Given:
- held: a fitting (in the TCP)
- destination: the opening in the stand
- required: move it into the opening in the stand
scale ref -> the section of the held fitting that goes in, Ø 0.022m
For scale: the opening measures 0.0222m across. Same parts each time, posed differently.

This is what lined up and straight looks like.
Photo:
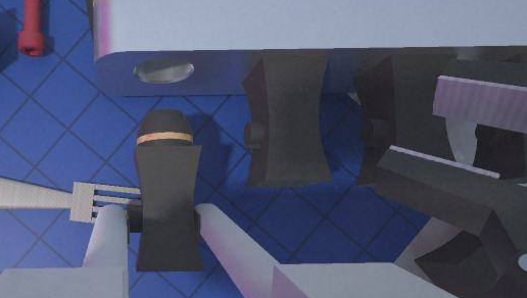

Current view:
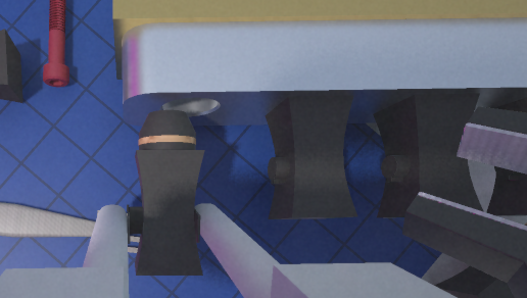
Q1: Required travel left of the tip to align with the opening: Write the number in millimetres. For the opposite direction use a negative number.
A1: -9
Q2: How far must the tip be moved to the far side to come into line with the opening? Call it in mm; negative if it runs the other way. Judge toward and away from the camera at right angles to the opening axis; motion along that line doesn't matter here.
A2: +9

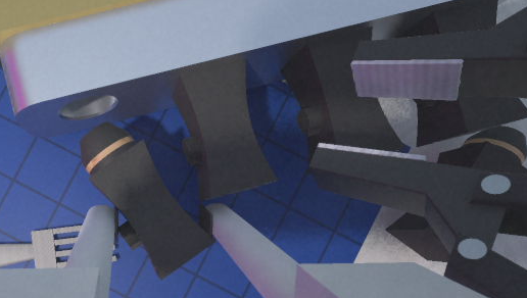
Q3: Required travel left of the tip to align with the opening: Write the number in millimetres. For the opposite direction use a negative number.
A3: 0
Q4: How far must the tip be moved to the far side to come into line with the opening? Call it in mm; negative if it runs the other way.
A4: -3

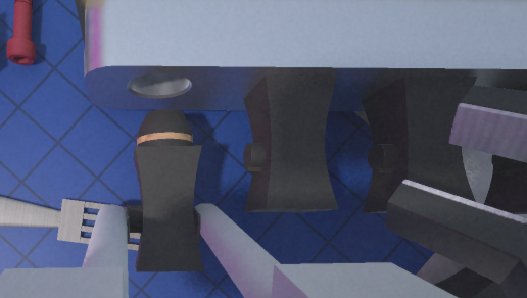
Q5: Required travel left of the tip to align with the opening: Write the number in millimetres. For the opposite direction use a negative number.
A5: +2
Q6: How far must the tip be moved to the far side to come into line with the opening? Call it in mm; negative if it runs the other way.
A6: -10

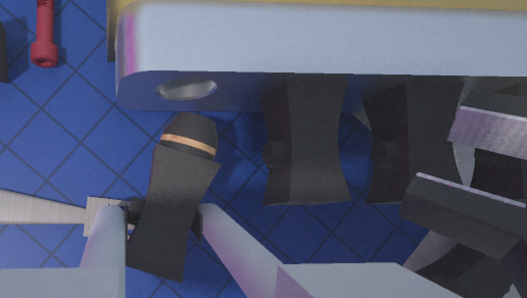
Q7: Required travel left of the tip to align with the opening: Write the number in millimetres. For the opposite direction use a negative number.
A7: +4
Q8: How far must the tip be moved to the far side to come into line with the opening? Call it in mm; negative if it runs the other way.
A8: +4
